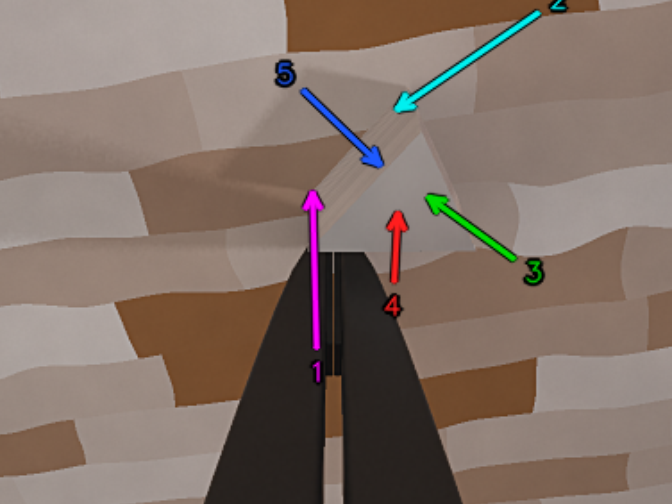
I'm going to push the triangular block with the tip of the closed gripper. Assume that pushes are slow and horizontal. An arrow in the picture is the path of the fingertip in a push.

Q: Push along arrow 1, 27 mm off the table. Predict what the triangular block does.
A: It slides, and turns clockwise by about 45° (seen from above).
